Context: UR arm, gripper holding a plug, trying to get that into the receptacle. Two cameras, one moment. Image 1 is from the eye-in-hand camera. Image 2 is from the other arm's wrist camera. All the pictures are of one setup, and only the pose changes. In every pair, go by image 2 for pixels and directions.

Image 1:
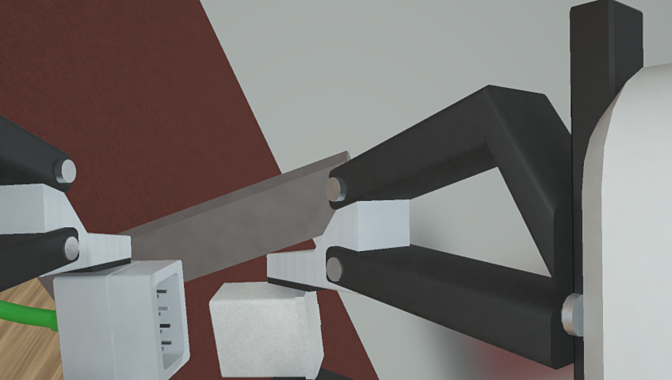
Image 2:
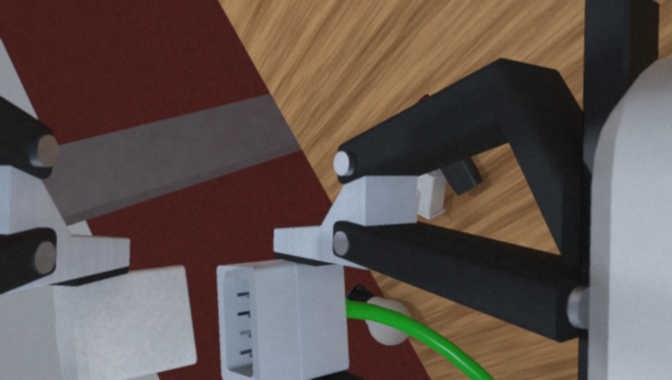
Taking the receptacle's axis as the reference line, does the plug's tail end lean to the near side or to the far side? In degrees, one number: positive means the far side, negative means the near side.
0
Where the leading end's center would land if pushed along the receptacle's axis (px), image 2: (228, 307)
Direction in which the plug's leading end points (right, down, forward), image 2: [0.77, -0.03, 0.64]

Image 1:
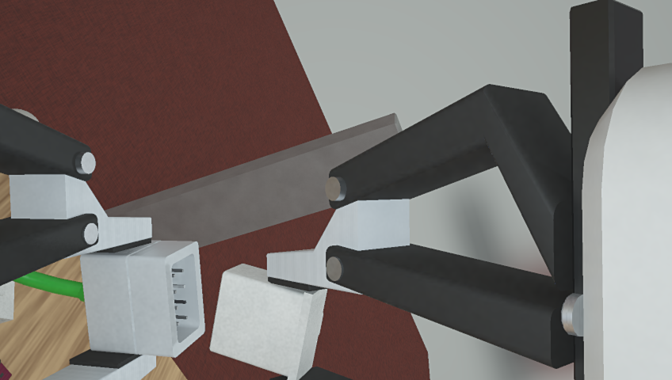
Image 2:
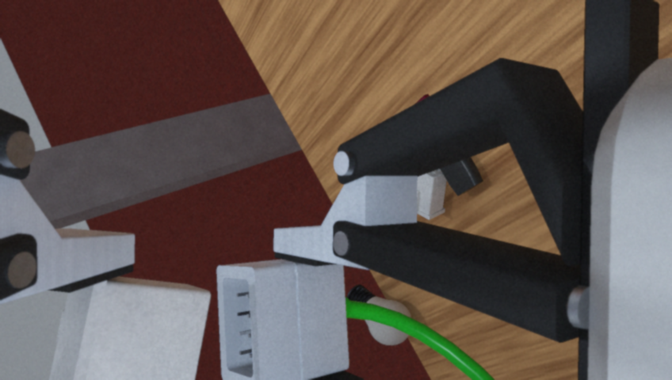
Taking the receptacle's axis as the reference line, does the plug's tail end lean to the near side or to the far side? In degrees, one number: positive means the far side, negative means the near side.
-6
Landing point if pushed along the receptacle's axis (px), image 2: (246, 327)
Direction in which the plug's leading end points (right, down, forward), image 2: [0.73, 0.21, 0.65]

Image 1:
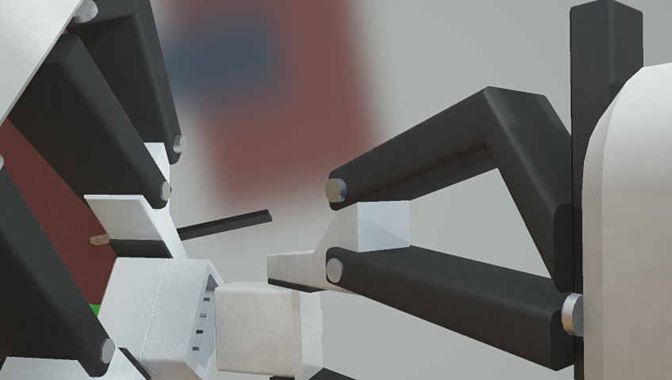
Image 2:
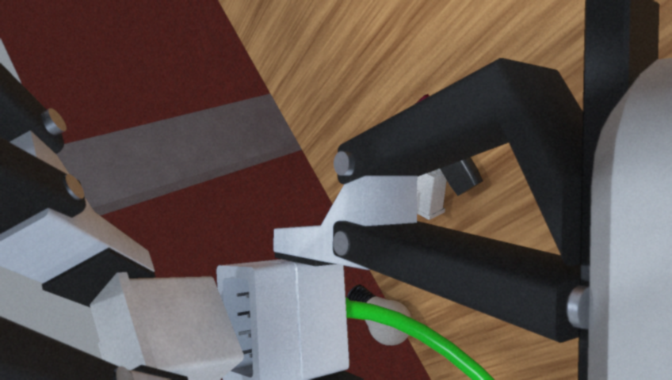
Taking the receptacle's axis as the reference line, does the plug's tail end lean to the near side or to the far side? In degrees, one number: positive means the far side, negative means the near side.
-13
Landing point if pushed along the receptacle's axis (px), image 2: (232, 325)
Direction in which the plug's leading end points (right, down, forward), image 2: [0.63, 0.09, 0.77]
